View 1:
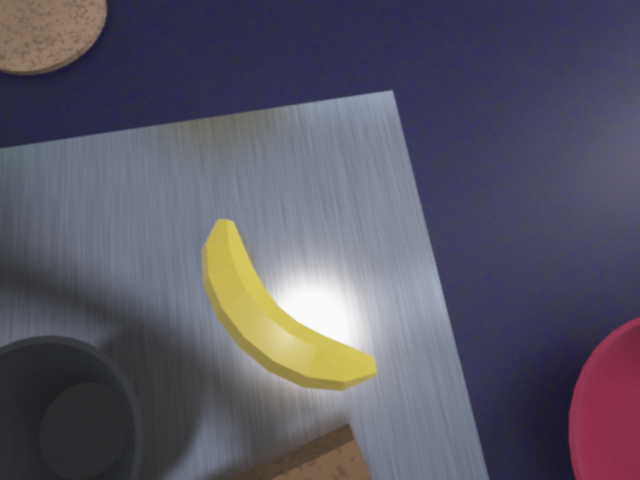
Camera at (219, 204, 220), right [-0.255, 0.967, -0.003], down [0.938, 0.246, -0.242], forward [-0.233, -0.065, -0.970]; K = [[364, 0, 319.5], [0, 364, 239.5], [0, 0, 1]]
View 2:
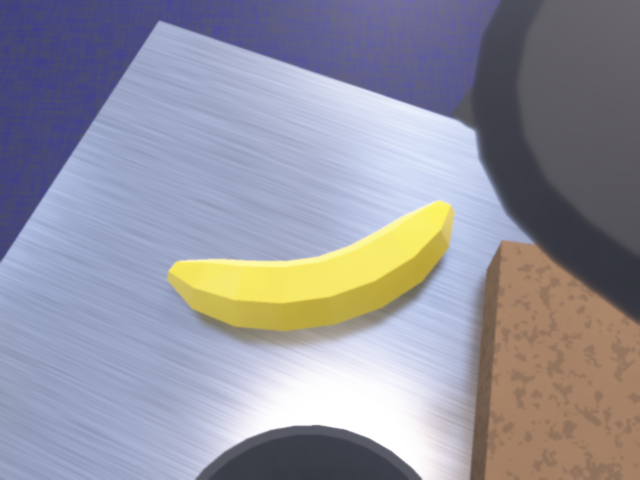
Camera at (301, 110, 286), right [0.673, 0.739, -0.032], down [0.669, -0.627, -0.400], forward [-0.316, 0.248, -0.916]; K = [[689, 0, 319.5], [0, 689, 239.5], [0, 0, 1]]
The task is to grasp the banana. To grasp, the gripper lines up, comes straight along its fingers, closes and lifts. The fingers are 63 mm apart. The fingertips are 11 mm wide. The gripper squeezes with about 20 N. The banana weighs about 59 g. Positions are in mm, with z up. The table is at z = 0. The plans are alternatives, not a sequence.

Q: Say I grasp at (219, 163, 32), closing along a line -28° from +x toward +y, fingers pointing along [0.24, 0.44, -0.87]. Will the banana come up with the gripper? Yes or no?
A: No

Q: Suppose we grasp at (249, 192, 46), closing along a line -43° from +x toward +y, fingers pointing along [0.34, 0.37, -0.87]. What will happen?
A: The fingers miss it, and close on air.

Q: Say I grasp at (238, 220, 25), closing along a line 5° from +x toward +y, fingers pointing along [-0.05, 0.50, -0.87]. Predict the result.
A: A finger hits the box on the way in.
